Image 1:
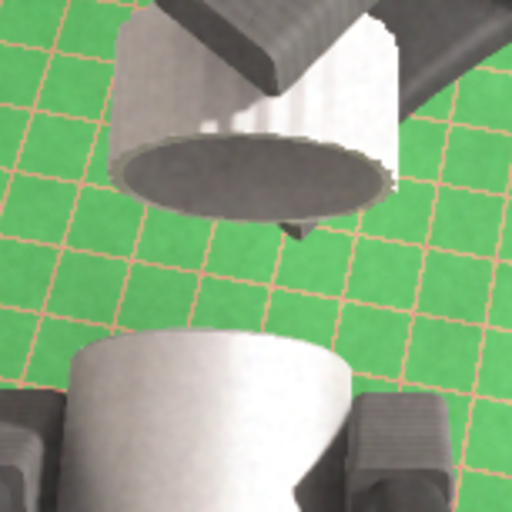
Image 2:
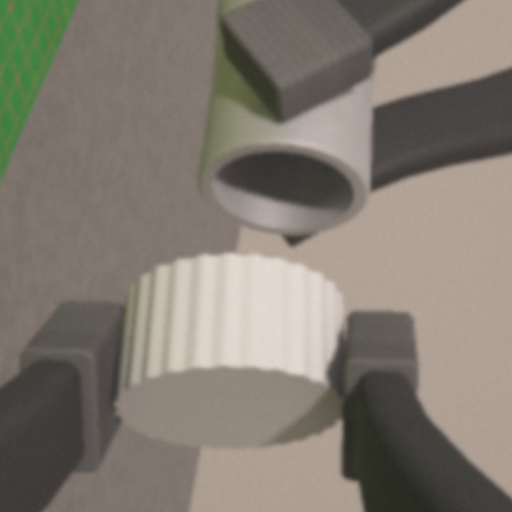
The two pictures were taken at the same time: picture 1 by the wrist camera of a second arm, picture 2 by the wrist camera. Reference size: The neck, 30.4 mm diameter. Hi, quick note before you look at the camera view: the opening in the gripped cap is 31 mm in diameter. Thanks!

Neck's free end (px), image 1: x=212, y=365
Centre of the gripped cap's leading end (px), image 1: x=253, y=182
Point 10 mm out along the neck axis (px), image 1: x=217, y=279
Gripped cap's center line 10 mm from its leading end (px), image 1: x=256, y=105
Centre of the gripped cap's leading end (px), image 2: x=236, y=307
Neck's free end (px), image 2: x=283, y=192
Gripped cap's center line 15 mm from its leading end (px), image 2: x=232, y=396
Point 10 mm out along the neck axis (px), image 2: x=279, y=241
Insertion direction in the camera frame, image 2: [0.02, -0.83, 0.56]
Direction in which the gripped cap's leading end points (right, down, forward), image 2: [-0.04, -0.83, 0.55]
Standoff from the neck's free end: 24.2 mm
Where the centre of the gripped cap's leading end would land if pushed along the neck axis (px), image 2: x=250, y=182
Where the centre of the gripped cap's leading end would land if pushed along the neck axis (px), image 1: x=244, y=378
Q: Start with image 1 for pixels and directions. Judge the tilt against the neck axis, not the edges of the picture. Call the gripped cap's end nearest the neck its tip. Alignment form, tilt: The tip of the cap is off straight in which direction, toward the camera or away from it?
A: The tip is off straight by 4° away from the camera.
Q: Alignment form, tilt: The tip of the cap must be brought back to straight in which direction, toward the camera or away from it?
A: The tip must be brought back 4° toward the camera.
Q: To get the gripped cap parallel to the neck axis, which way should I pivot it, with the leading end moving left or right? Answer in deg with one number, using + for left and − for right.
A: 1
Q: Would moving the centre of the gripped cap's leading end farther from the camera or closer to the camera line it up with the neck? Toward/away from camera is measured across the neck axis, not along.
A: Closer
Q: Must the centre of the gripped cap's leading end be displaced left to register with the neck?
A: Yes
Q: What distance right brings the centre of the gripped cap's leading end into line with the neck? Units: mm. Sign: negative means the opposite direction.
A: -3.6
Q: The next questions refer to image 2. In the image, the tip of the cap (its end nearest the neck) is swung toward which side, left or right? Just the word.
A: left
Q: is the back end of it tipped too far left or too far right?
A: right
